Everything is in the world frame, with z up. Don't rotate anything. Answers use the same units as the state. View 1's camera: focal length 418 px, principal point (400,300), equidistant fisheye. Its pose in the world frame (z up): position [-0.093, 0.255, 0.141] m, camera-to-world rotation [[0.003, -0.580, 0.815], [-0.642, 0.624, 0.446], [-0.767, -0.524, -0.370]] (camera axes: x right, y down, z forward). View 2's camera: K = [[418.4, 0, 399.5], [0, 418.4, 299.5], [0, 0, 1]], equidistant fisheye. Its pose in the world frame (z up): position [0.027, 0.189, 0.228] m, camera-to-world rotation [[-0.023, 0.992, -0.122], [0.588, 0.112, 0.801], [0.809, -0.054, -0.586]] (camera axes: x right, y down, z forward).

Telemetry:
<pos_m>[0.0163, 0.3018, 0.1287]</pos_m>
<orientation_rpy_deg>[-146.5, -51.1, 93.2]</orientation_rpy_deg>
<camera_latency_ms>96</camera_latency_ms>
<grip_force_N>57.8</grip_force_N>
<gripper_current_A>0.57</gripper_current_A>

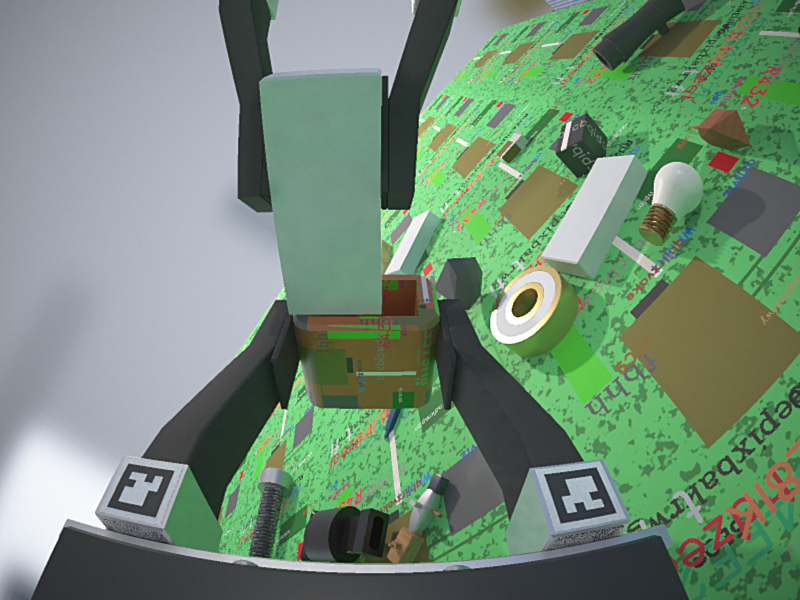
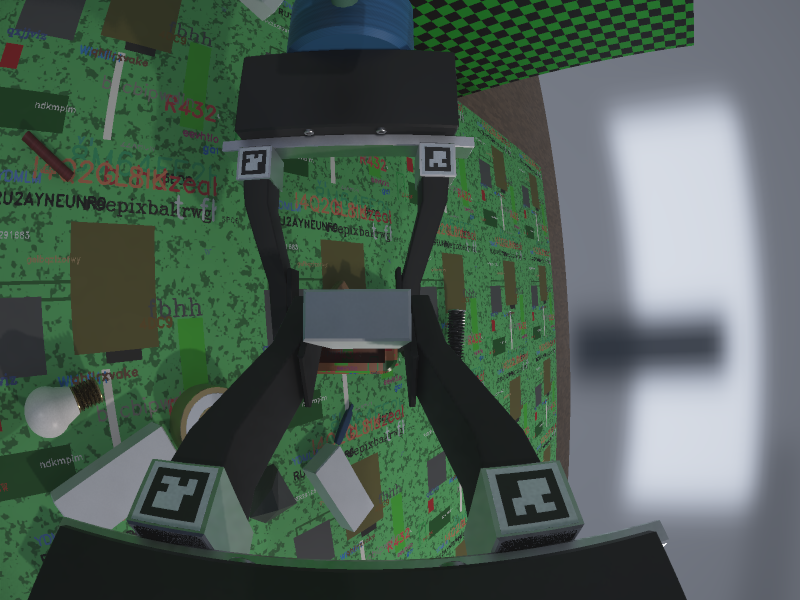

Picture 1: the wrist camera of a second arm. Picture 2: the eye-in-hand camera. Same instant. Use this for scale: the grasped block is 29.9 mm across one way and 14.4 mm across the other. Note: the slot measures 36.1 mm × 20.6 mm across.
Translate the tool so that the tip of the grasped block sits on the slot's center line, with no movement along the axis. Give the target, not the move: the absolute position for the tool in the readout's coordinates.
[0.0199, 0.2959, 0.1215]
